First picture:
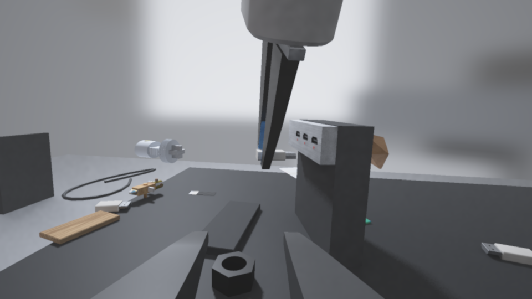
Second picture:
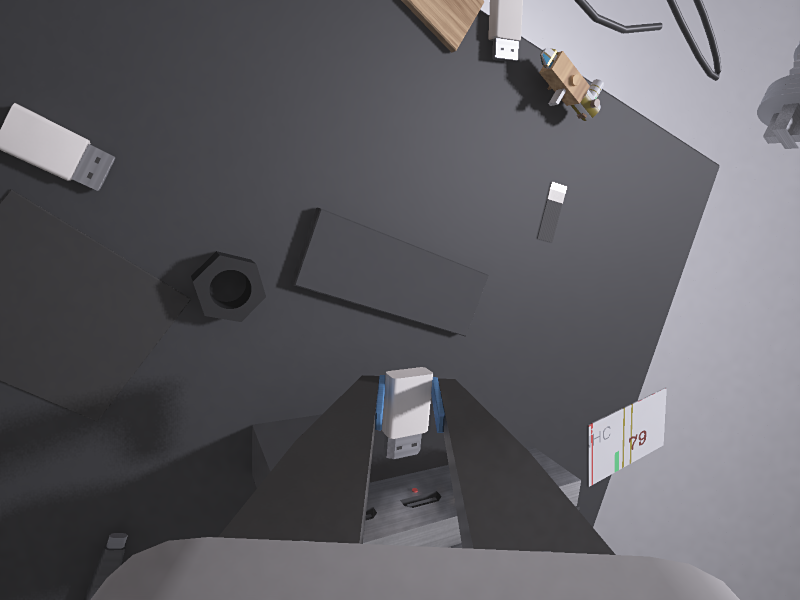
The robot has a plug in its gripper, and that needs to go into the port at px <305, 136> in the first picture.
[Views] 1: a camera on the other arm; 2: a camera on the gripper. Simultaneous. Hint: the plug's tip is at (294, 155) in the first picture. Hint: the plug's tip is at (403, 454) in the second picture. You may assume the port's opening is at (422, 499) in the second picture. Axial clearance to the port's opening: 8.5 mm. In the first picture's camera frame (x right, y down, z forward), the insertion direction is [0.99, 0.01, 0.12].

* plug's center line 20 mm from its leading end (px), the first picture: (270, 154)
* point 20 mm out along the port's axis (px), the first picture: (281, 136)
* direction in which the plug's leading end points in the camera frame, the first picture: [0.99, 0.01, 0.12]
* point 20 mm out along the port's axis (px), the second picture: (427, 446)
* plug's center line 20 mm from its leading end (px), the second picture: (407, 403)
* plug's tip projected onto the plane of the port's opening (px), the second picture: (401, 474)
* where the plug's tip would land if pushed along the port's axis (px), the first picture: (304, 155)

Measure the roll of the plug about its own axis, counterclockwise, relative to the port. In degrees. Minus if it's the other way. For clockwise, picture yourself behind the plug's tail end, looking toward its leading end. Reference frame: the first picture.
1.2

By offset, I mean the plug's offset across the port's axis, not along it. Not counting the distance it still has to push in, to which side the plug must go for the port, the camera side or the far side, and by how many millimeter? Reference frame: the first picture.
To the camera side, 2 mm.

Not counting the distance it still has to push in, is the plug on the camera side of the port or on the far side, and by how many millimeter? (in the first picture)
On the far side, 2 mm.
